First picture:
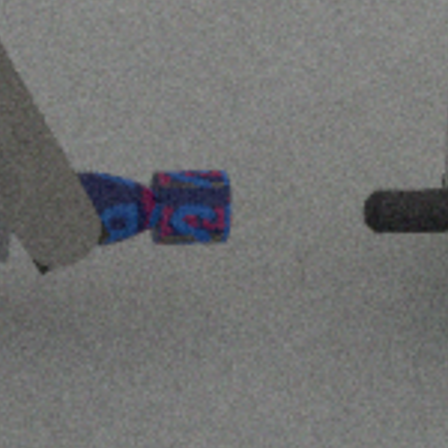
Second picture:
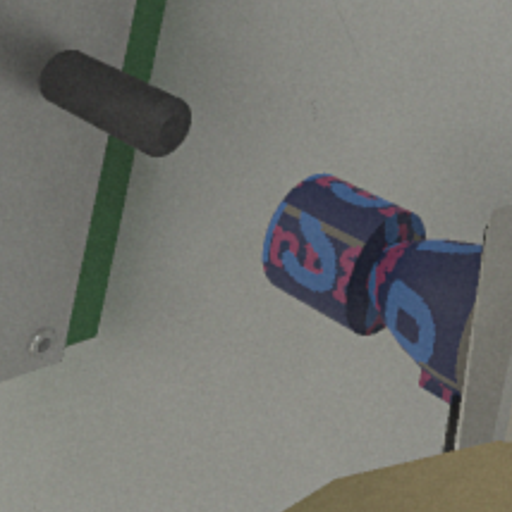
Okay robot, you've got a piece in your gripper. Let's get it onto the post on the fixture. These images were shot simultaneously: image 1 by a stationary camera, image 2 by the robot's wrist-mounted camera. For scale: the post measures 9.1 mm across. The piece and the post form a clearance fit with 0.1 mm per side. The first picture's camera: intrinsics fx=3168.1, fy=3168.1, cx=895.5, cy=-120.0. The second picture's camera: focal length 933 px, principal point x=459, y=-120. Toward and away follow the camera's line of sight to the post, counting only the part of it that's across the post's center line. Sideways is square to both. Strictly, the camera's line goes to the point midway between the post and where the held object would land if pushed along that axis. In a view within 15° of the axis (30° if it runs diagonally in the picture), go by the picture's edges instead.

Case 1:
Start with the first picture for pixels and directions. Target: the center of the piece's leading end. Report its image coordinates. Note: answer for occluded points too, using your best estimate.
x=224, y=206
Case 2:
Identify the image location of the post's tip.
x=366, y=212
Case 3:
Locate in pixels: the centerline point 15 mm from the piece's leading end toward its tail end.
x=150, y=208
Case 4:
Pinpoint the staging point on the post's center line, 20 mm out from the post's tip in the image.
x=269, y=214
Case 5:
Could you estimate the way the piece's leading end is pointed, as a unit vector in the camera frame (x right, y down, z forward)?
[0.92, 0.02, 0.40]
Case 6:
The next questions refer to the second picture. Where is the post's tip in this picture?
x=174, y=131
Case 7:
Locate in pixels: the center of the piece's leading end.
x=304, y=229
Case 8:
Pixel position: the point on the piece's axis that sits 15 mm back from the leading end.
x=394, y=276
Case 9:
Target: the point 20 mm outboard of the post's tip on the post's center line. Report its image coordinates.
x=269, y=179
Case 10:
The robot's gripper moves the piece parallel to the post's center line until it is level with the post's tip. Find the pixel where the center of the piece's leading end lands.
x=165, y=155
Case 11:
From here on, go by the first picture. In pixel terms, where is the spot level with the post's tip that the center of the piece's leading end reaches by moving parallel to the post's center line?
x=362, y=203
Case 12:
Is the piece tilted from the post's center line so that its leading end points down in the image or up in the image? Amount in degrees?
0°
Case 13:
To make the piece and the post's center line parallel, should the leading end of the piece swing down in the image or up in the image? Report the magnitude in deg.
0°
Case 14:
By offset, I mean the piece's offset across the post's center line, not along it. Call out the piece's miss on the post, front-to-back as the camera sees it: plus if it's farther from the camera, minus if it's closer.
+3.1 mm
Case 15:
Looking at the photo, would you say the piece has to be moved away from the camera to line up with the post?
No
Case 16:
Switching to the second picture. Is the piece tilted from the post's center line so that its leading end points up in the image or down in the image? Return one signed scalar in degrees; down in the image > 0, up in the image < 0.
1
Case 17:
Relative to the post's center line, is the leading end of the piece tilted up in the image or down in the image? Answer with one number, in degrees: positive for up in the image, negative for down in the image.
-1
